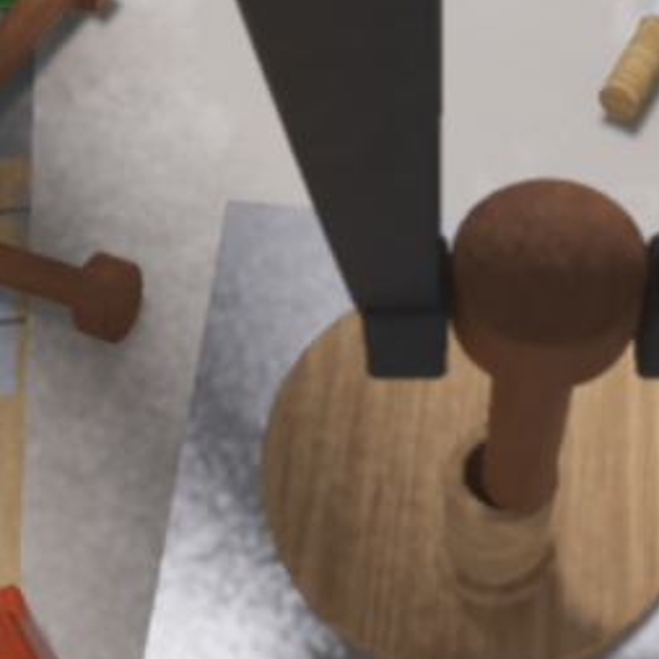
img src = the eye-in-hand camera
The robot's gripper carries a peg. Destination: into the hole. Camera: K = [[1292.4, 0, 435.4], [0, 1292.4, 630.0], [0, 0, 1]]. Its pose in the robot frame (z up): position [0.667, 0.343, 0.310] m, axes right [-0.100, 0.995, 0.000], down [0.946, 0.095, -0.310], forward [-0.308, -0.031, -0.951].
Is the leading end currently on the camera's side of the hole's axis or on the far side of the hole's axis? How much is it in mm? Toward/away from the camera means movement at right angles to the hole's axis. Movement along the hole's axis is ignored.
1 mm to the camera's side
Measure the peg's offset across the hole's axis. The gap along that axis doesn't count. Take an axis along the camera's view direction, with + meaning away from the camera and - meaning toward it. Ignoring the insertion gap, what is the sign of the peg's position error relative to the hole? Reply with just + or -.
-
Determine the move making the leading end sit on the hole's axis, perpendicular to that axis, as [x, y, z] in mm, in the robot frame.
[-1.1, -2.4, 0.0]
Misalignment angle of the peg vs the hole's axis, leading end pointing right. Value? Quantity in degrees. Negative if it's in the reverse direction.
0
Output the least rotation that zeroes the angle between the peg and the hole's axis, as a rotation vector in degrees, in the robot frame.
[0, 0, 0]
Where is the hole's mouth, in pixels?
(503, 471)
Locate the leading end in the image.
(518, 477)
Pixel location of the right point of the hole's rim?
(542, 476)
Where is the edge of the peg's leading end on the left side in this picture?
(482, 473)
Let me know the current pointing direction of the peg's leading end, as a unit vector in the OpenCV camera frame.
[0.00, 0.31, 0.95]
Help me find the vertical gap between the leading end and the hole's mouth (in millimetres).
0
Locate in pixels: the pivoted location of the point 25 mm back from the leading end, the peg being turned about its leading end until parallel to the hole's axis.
(529, 398)
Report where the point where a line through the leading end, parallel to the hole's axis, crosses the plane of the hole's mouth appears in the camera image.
(518, 479)
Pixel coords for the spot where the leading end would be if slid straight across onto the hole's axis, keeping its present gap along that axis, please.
(503, 469)
